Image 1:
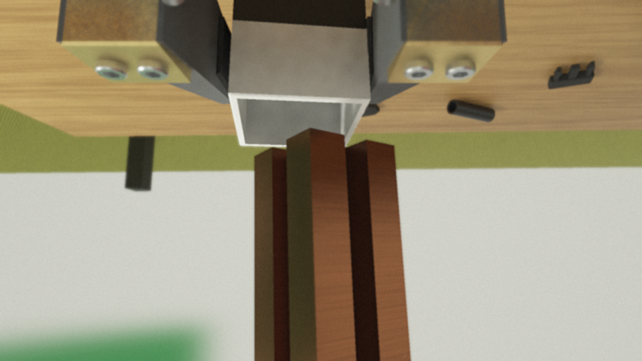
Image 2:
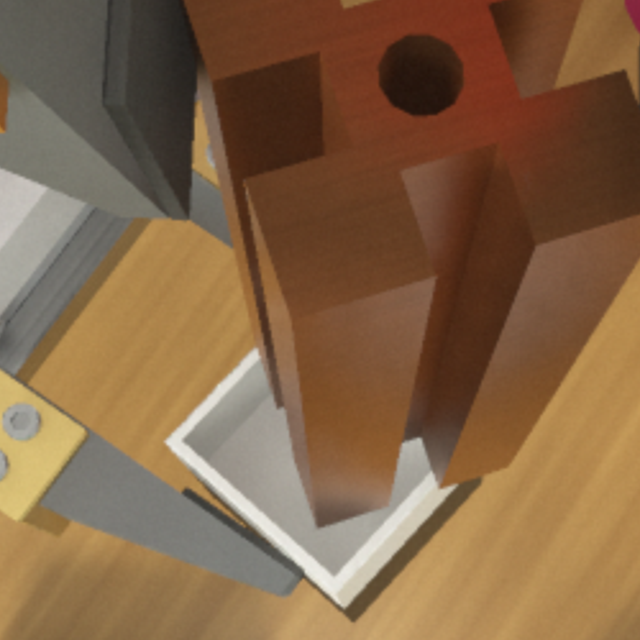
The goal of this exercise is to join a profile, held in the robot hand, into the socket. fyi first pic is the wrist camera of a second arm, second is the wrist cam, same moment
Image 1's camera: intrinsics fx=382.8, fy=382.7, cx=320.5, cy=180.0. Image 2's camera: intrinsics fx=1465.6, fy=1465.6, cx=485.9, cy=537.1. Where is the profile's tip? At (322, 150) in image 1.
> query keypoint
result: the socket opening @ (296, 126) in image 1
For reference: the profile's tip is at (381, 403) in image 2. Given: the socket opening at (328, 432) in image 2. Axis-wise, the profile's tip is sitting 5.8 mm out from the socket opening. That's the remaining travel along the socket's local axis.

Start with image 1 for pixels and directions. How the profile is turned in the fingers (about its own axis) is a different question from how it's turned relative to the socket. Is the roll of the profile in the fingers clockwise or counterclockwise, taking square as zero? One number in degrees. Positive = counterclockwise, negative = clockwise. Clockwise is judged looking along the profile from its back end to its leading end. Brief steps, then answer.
Across its leading end, its midline runs from (278, 143) to (359, 157)
Square in the fingers, that would run from (291, 138) to (347, 160)
So it's rolled about 20° counterclockwise
Answer: 20
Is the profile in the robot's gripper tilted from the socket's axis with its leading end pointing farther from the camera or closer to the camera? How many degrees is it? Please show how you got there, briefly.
If it were straight, the profile would be seen about 70° from end-on
It's seen about 74° from end-on
Its back end leans 74 - 70 = 4° farther from the camera, so its leading end points closer to the camera
Answer: Closer, 4°
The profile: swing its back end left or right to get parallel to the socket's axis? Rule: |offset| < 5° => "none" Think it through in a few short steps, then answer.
Leading end at (322, 150)
50 mm back along its center line: (329, 327)
If it were straight, that would be at (325, 329)
The difference has a component of 4.3 px right
At about 3.72 px/mm, that's 4.3 / 3.72 = 1.2 mm
Its back end leans asin(1.2 / 50) = 1° that way, so its leading end points left
Answer: none
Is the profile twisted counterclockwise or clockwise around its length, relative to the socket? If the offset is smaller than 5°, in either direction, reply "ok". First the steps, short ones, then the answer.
Across its leading end, its midline runs from (278, 143) to (359, 157)
Matched to the socket, that would run from (271, 150) to (371, 150)
So it's rolled about 29° clockwise
Answer: Clockwise
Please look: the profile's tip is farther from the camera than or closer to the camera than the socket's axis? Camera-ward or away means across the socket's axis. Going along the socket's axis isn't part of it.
Farther
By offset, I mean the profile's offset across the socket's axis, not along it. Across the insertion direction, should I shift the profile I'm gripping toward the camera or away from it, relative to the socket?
I should shift it toward the camera.
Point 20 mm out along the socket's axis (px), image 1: (296, 193)
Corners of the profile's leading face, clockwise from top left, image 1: (254, 156), (309, 127), (394, 145), (331, 167)
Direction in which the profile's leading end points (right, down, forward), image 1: [-0.04, -0.98, 0.20]
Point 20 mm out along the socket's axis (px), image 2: (317, 401)
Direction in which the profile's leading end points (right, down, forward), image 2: [-0.10, 0.13, 0.99]
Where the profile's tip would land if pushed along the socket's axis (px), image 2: (383, 412)
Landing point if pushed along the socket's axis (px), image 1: (322, 132)
